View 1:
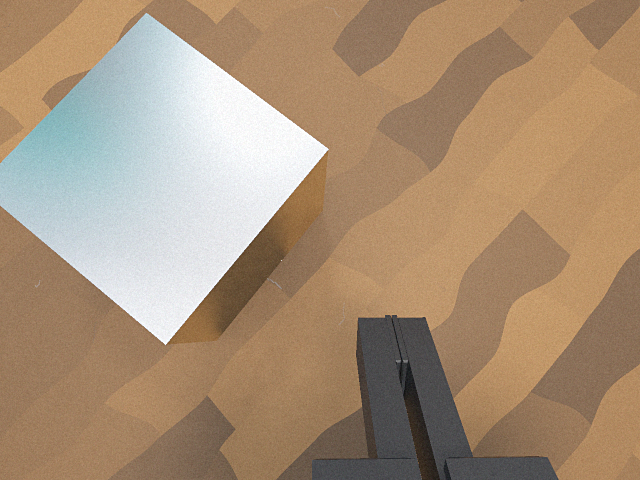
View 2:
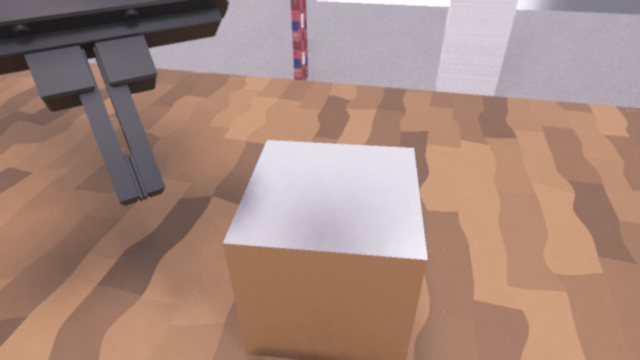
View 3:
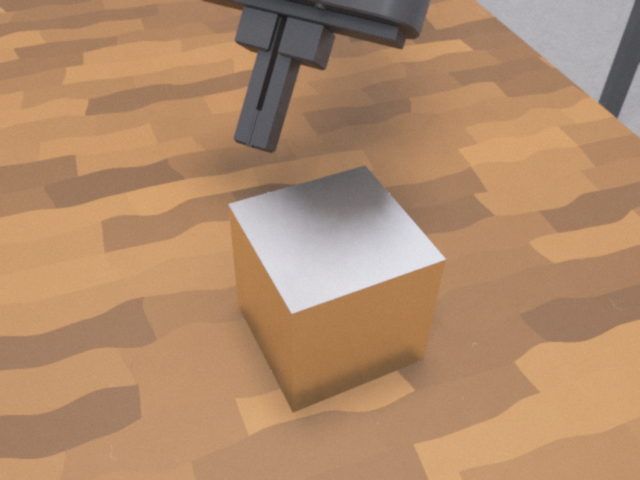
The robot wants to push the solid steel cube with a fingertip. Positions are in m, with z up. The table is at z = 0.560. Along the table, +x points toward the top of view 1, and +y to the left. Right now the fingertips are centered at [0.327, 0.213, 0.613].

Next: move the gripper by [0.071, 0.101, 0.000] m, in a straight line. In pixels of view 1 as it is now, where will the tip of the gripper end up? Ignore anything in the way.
[7, 66]

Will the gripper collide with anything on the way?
Yes

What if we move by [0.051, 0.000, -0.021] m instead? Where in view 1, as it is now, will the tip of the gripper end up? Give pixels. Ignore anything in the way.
[374, 164]

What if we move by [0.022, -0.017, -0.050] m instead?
[413, 269]
